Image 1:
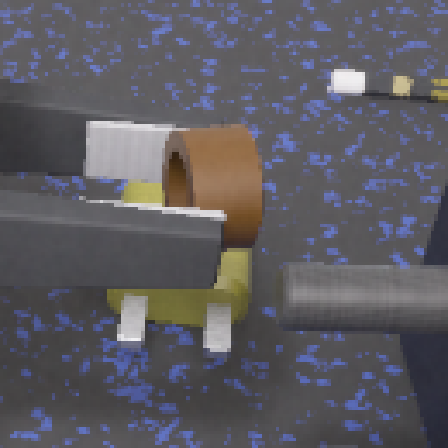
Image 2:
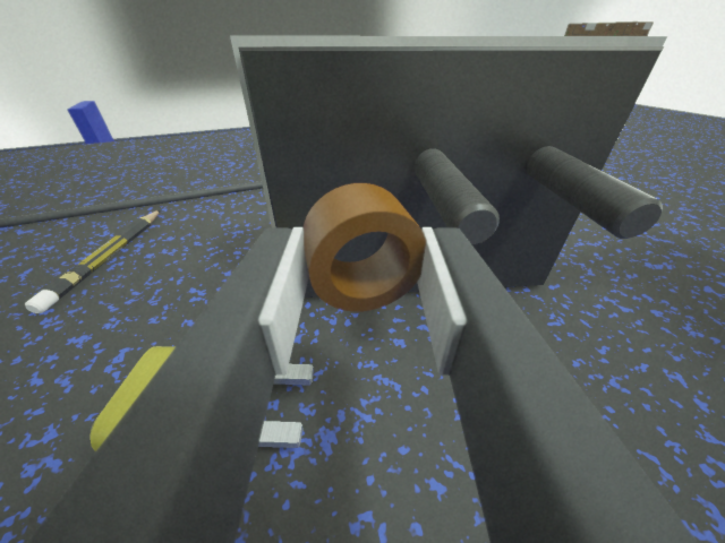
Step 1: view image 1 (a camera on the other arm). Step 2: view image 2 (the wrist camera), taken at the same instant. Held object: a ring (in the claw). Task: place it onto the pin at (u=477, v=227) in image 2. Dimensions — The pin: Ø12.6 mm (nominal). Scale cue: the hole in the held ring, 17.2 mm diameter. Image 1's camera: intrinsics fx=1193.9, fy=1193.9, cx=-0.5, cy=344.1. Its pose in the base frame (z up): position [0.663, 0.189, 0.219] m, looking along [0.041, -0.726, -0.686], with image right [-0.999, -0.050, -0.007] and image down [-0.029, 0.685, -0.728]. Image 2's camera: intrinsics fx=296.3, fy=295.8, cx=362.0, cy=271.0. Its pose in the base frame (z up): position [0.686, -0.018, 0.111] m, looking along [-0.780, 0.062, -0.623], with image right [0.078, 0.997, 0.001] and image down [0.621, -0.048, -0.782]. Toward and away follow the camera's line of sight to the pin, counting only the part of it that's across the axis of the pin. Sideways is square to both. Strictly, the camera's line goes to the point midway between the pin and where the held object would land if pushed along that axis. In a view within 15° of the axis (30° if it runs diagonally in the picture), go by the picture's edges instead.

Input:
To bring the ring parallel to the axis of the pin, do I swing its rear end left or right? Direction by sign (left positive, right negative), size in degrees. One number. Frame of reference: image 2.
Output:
9
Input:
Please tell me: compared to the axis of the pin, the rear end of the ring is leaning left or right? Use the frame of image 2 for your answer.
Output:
right
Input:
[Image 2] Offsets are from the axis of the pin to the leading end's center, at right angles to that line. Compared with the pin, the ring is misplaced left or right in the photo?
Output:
Left
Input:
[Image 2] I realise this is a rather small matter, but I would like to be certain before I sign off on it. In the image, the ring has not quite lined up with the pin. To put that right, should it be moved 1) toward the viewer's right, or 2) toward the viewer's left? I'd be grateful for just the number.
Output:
1
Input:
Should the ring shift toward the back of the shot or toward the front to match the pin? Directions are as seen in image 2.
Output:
Toward the back
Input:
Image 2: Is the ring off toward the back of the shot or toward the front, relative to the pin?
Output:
Toward the front
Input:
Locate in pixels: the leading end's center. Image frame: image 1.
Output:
[244, 186]
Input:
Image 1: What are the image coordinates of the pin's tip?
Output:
[278, 296]
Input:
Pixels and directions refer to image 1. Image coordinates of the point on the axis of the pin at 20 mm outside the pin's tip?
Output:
[171, 294]
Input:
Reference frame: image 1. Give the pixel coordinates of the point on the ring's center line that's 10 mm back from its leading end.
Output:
[196, 190]
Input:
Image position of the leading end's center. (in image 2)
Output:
[355, 233]
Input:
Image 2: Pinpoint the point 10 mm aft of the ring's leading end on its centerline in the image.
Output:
[366, 256]
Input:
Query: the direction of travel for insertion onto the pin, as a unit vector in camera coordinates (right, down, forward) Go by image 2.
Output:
[-0.08, -0.62, 0.78]
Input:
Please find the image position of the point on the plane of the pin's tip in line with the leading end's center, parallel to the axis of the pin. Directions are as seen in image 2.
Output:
[354, 226]
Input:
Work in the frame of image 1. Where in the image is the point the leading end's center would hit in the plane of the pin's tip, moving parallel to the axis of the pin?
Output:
[260, 187]
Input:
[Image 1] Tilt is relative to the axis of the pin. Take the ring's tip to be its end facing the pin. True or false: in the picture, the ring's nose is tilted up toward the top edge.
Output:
True
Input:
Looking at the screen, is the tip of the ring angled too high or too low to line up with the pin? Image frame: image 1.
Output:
Too high
